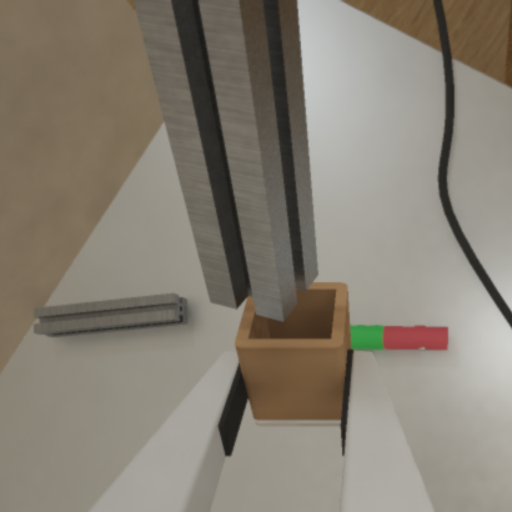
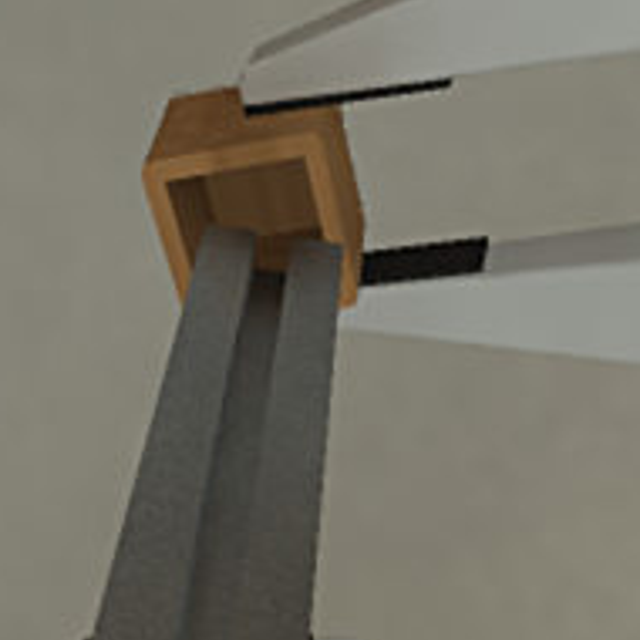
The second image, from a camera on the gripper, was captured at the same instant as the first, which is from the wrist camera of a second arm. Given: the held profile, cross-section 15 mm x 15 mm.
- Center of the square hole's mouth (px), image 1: (294, 312)
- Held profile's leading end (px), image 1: (266, 288)
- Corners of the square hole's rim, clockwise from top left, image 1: (260, 289), (336, 289), (331, 339), (247, 339)
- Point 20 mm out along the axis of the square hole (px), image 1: (281, 223)
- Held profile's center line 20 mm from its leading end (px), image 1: (250, 191)
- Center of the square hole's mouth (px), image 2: (252, 237)
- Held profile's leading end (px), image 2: (269, 298)
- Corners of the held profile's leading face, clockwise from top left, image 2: (205, 223), (344, 243), (328, 369), (197, 350)
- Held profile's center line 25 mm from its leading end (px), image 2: (251, 403)
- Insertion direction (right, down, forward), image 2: [0.00, -0.64, 0.77]
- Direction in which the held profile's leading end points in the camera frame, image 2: [-0.01, -0.62, 0.78]
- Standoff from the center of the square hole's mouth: 7.2 mm
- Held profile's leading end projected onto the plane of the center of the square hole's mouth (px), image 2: (274, 271)
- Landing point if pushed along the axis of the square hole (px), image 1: (271, 317)
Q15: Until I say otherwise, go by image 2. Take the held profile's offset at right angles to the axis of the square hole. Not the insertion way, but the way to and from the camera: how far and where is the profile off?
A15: 3.3 mm too far from the camera
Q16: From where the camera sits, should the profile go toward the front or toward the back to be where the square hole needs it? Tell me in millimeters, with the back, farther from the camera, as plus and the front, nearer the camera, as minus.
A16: -3.3 mm
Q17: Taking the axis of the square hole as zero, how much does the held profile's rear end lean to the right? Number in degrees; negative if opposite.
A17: 0
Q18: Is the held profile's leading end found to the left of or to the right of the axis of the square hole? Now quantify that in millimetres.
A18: 3.2 mm right
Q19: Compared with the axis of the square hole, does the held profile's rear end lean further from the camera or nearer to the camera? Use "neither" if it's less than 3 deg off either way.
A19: neither
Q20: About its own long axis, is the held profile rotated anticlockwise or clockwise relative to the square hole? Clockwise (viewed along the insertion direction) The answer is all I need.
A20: Clockwise
